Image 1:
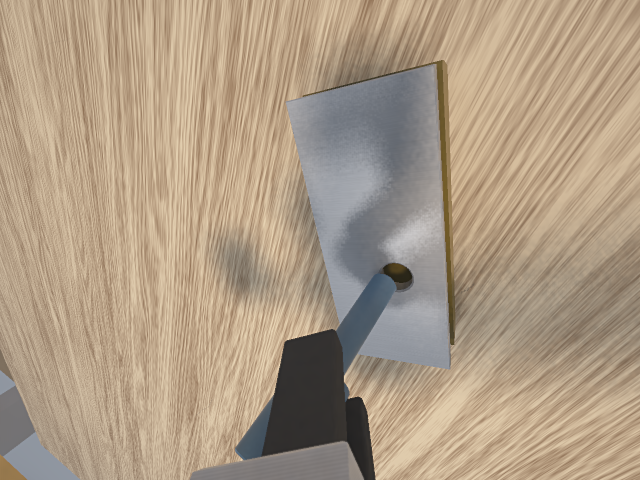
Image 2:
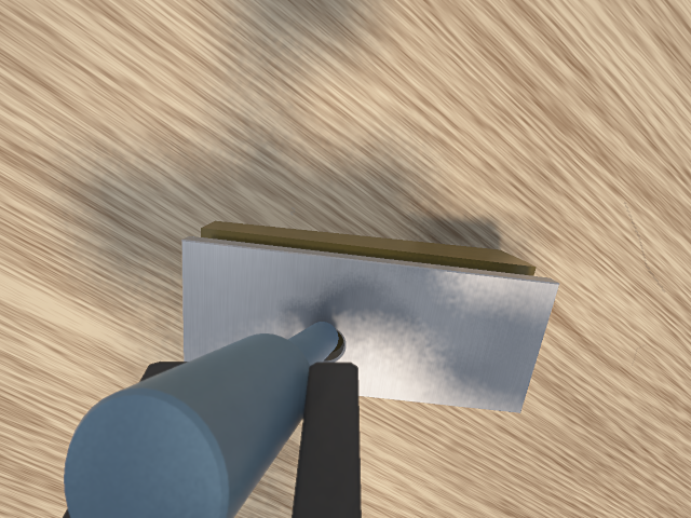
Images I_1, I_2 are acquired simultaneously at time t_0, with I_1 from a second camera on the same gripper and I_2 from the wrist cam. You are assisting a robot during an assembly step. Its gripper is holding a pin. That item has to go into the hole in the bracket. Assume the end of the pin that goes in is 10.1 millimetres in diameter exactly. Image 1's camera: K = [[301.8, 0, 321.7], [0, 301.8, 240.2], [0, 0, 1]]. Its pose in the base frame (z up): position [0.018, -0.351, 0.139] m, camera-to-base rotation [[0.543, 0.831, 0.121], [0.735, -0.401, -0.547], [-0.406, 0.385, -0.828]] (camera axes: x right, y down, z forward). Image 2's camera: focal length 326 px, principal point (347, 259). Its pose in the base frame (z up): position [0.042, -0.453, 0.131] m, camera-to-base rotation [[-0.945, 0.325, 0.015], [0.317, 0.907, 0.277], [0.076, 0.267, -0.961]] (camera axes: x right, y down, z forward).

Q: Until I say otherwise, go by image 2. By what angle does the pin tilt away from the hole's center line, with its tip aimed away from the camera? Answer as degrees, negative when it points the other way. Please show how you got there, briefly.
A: Tip at (323, 336)
50 mm back along its center line: (250, 396)
If it were straight, that would be at (300, 478)
The difference has a component of 61.3 px closer to the camera
At about 4.81 px/mm, that's 61.3 / 4.81 = 12.7 mm
Its back end leans asin(12.7 / 50) = 15° that way, so its tip points farther from the camera
Final answer: 15
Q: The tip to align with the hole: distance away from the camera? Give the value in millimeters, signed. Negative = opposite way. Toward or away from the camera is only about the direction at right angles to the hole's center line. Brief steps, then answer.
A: Image 2: tip at (323, 336), hole at (325, 345)
Image 1: tip at (385, 280), hole at (395, 277)
Let g be the gap along the axis, d the offset away from image 2's camera, and s the offset to the right in image 2
s ≈ -0.8 mm
In image 2 it looks -2.5 mm out along the axis: 0.5 g + 0.87 d + 0.01 s = -2.5
In image 1 it looks 2.4 mm out along the axis: 0.59 g - 0.26 d - 0.76 s = 2.4
Solving: g = 1.4 mm, d = -3.7 mm
Final answer: 3.7
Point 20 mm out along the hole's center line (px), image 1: (384, 310)
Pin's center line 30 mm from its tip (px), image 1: (346, 341)
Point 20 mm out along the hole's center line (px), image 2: (319, 383)
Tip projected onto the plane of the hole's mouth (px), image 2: (324, 334)
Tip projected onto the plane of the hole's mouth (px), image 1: (386, 278)
